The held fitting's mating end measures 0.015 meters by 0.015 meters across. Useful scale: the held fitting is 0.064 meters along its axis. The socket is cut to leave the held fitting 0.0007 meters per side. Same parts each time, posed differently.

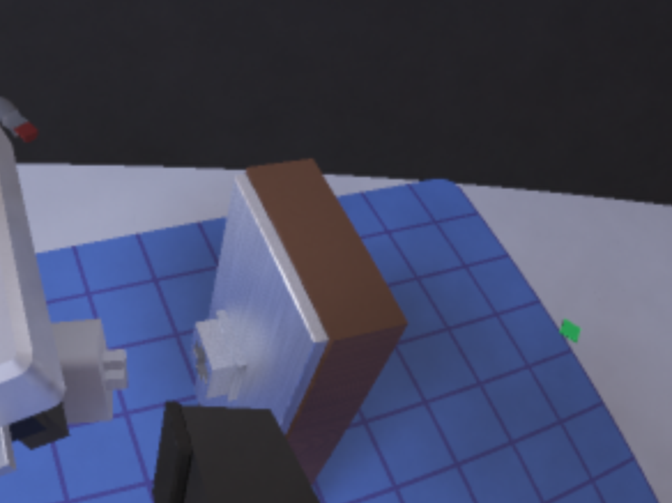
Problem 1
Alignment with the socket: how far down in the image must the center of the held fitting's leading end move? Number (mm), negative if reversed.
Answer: 2.9
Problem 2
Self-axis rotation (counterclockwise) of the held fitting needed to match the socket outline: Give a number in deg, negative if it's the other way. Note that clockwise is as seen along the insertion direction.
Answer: -13.5
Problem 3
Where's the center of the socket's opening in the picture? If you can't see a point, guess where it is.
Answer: [200, 361]

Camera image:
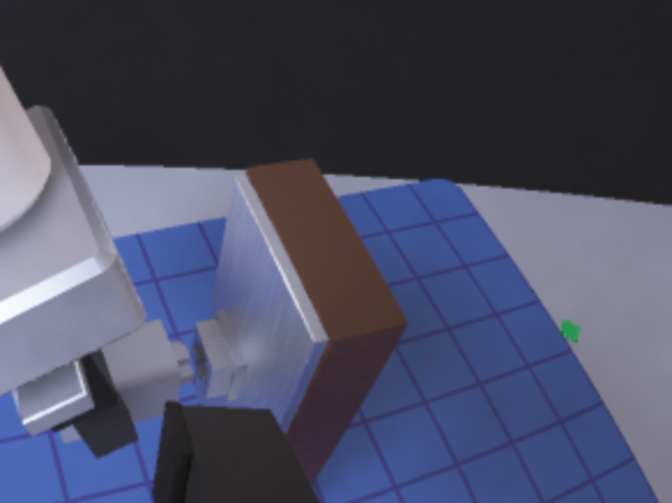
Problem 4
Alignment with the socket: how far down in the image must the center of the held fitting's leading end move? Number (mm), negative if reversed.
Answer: 1.4
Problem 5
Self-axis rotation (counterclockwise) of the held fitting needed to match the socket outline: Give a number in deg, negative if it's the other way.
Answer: 2.5
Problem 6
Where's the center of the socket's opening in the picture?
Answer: [200, 361]

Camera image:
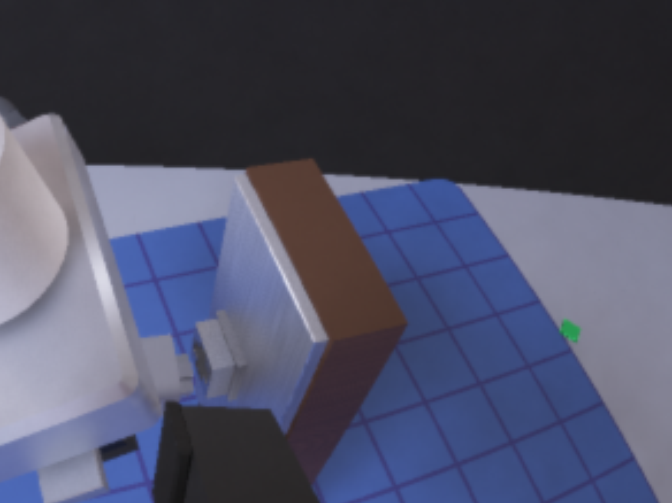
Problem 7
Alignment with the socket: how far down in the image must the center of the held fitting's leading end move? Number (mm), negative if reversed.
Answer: -4.0
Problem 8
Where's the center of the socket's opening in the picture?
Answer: [200, 361]

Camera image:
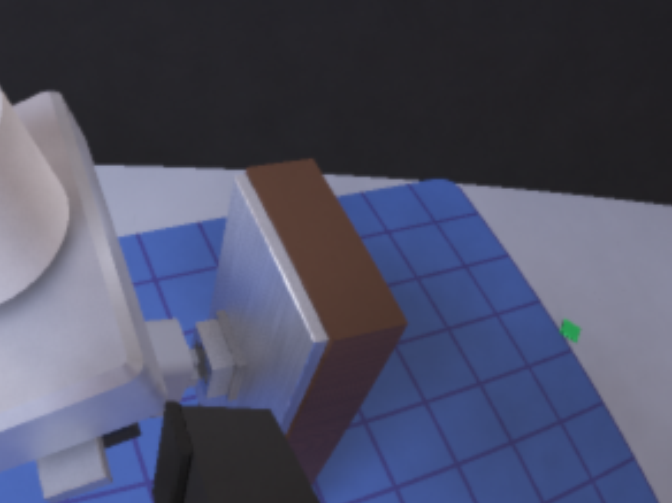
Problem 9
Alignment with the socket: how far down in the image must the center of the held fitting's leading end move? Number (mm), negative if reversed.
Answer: -1.0
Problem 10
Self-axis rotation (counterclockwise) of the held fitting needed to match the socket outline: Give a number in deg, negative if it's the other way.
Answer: 0.0
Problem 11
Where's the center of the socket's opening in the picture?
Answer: [200, 361]

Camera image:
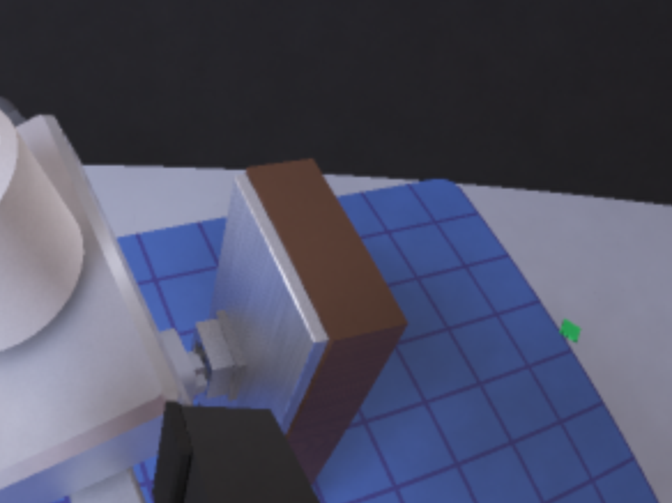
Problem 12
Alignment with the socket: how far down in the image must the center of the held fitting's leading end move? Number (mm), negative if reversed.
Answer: -3.4
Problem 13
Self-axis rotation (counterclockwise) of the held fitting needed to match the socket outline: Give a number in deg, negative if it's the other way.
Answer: 0.0
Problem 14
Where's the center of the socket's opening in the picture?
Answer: [200, 361]

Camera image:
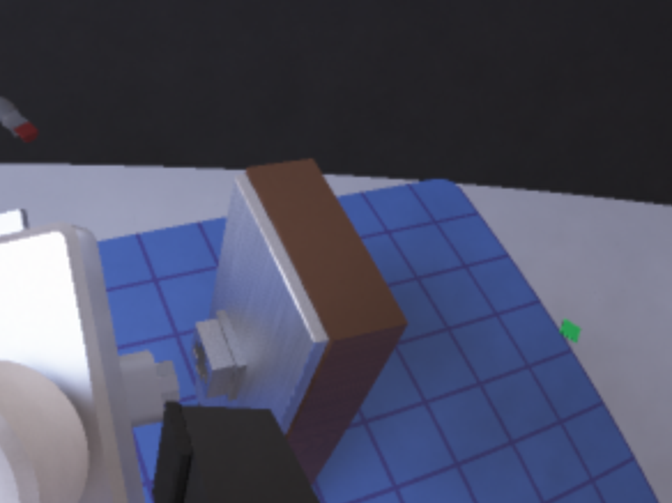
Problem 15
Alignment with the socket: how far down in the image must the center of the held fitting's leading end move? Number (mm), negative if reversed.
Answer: -4.8
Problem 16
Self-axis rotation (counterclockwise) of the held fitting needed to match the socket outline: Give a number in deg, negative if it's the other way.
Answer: 35.4
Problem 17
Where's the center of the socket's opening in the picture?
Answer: [200, 361]

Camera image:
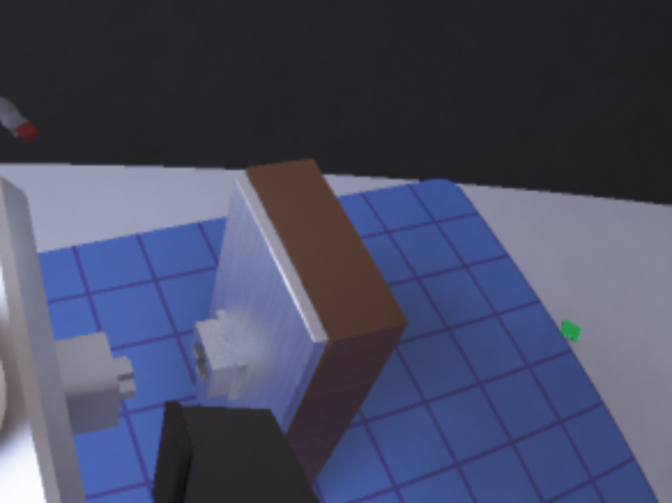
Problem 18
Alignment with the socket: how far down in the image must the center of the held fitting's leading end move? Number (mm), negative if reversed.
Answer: -0.3
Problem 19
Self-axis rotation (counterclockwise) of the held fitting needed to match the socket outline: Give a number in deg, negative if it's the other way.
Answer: 0.0
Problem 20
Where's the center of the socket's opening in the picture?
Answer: [200, 361]

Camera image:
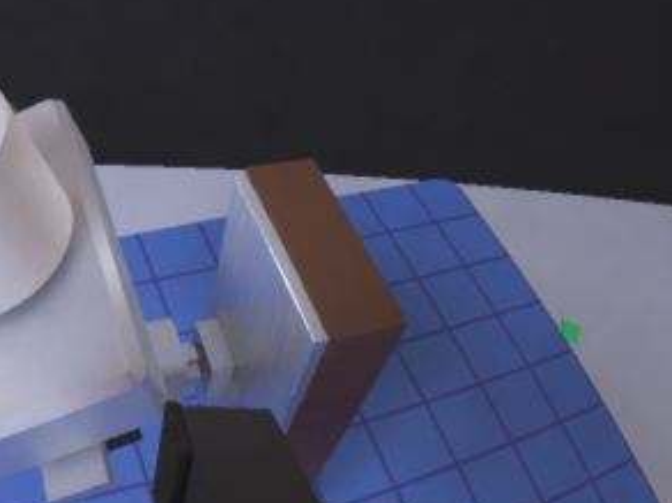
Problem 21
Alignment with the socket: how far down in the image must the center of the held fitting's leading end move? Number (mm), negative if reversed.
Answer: 0.0
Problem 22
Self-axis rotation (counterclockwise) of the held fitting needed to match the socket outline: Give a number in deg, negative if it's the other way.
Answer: 0.0
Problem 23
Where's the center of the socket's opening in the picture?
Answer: [200, 361]
